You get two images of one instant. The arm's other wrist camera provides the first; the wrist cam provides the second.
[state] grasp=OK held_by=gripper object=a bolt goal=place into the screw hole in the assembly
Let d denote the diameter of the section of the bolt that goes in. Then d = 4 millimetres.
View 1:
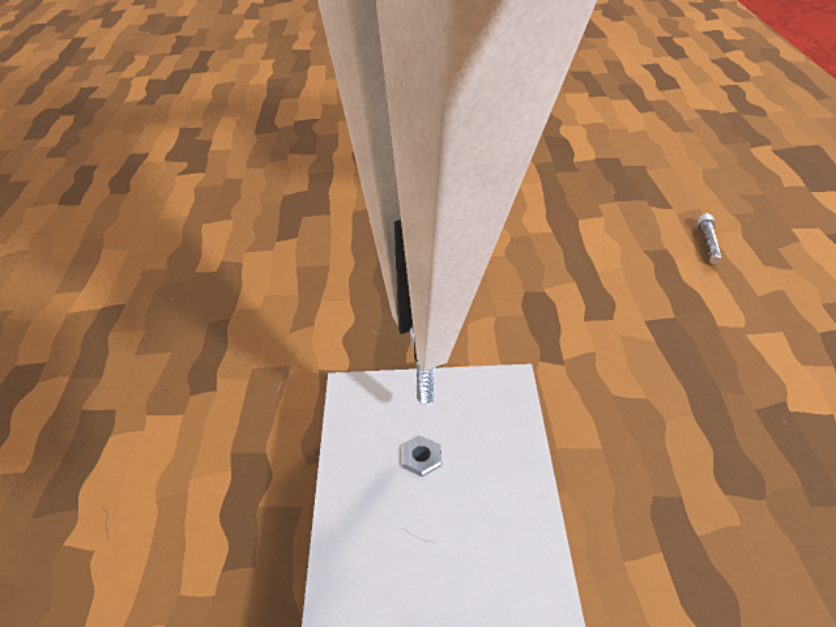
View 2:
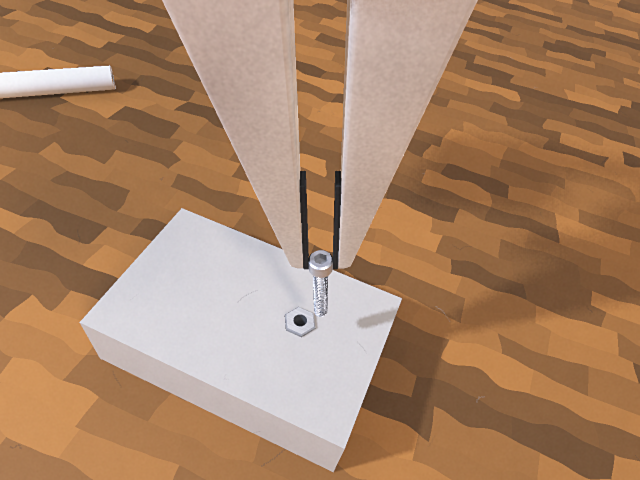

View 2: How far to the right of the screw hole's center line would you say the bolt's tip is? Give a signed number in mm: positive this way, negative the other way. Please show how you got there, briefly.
Tip at (320, 311), screw hole at (300, 320)
Gap along the axis ≈ 12.4 mm
Pushed straight in, it lands at (316, 332)
Its miss has a component of 18.2 px to the right
Scale that way ≈ 3.23 px/mm
Offset = 18.2 / 3.23 = 5.6 mm
Answer: +5.6
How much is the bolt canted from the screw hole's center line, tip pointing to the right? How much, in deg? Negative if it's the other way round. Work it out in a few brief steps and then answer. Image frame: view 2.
Tip at (320, 311)
20 mm back along its center line: (320, 269)
If it were straight, that would be at (329, 270)
The difference has a component of 8.4 px to the left
At about 3.92 px/mm, that's 8.4 / 3.92 = 2.1 mm
Its back end leans asin(2.1 / 20) = 6° that way, so its tip points to the right
Answer: +6
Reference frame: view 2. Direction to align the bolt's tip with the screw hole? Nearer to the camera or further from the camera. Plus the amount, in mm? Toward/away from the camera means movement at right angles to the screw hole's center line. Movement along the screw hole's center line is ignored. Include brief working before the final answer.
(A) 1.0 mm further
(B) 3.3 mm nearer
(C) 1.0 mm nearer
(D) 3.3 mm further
View 2: tip at (320, 311), screw hole at (300, 320)
View 1: tip at (425, 398), screw hole at (421, 453)
Let g be the gap along the axis, d the offset away from view 2's camera, and s the offset to the right in view 2
s ≈ 5.6 mm
In view 2 it looks 3.3 mm out along the axis: 0.51 g + 0.86 d - 0.03 s = 3.3
In view 1 it looks 12.0 mm out along the axis: 0.55 g - 0.2 d + 0.81 s = 12.0
Solving: g = 12.4 mm, d = -3.3 mm
Answer: D
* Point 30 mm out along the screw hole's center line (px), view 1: (415, 367)
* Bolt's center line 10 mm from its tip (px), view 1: (425, 372)
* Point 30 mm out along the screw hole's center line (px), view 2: (308, 262)
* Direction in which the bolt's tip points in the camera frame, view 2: [0.00, 0.63, 0.77]
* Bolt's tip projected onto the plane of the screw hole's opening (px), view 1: (427, 430)
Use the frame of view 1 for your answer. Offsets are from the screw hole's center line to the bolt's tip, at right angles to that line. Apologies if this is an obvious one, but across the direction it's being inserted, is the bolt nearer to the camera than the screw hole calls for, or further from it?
further
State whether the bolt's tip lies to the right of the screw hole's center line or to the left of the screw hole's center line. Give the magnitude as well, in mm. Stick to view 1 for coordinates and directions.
1.7 mm right
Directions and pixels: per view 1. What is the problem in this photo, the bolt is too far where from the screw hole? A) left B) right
B
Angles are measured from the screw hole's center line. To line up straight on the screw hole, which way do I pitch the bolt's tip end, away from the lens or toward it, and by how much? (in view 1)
Toward the lens, 6°
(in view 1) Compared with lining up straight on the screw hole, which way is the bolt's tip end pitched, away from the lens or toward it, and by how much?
Away from the lens, 6°
